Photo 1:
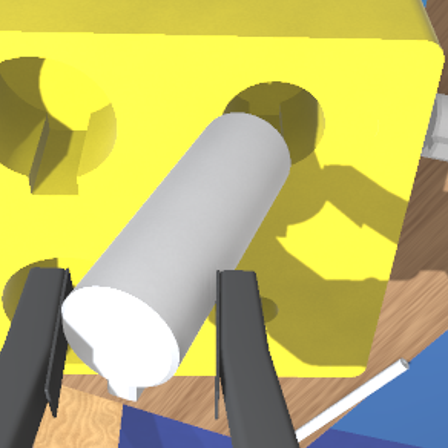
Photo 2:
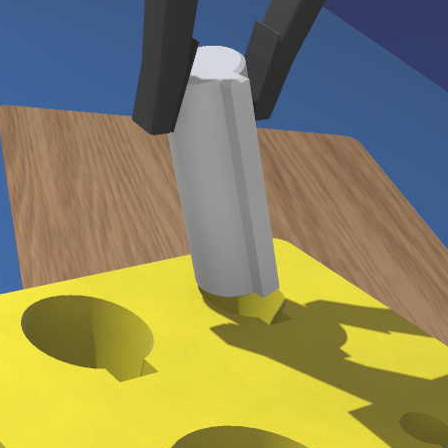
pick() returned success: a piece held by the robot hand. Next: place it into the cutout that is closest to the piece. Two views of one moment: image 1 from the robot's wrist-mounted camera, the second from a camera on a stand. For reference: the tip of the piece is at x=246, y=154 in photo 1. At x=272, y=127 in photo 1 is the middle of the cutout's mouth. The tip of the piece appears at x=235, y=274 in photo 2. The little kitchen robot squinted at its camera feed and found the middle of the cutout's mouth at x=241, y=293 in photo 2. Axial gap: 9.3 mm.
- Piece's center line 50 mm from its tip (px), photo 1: x=167, y=268
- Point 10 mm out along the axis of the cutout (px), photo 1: x=274, y=149
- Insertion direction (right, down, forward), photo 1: [0.00, -0.69, 0.72]
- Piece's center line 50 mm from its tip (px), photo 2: x=212, y=136
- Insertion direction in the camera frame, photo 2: [-0.11, 0.88, 0.46]
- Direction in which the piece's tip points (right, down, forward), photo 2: [0.25, 0.82, 0.52]
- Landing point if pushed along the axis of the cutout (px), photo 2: x=229, y=300
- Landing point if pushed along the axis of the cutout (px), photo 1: x=245, y=132
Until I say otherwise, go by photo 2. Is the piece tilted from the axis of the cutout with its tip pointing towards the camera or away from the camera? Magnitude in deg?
Away, 12°
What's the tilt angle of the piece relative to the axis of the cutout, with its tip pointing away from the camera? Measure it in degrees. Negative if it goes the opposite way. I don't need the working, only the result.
12
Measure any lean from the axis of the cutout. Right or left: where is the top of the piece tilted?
left
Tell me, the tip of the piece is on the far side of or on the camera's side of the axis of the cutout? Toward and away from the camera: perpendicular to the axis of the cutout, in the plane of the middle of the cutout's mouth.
Camera's side
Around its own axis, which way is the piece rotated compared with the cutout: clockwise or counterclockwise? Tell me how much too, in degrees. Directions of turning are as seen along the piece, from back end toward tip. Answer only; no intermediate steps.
0°
